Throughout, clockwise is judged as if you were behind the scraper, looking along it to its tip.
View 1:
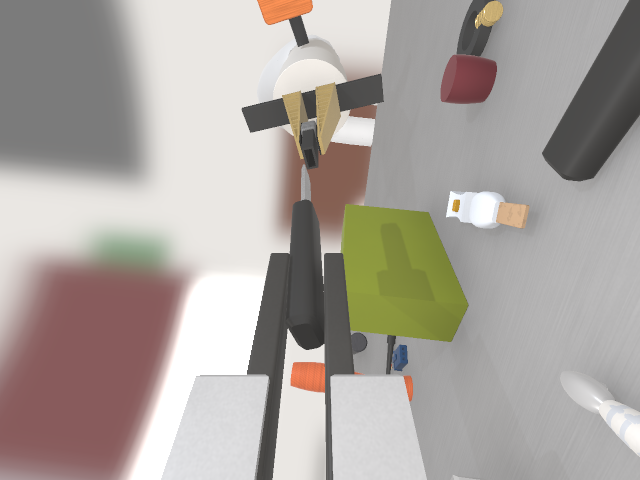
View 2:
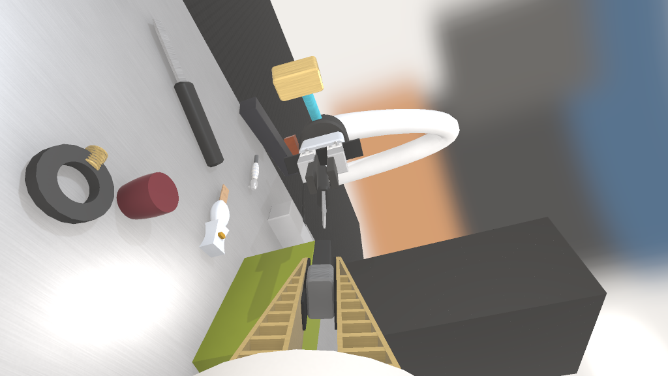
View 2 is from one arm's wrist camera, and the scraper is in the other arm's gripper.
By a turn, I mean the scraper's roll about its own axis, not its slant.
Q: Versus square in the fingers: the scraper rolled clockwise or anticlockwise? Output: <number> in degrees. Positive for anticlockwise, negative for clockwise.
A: 16
